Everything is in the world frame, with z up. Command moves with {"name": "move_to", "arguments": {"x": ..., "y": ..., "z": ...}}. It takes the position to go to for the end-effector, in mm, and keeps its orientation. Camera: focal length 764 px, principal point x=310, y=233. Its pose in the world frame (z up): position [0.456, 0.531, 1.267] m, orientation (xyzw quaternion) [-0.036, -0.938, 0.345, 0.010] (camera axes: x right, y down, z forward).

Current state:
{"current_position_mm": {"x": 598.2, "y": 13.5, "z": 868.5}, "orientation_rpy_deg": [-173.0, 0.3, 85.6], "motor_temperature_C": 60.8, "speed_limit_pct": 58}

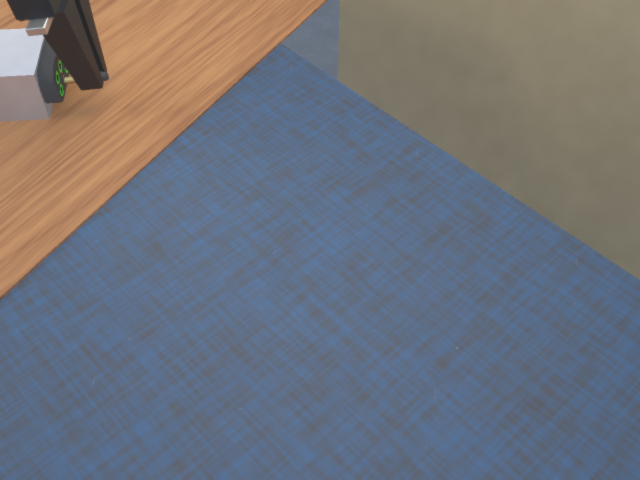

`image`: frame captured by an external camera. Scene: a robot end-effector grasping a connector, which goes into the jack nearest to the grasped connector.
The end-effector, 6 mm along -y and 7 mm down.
{"name": "move_to", "arguments": {"x": 598.2, "y": 7.5, "z": 861.5}}
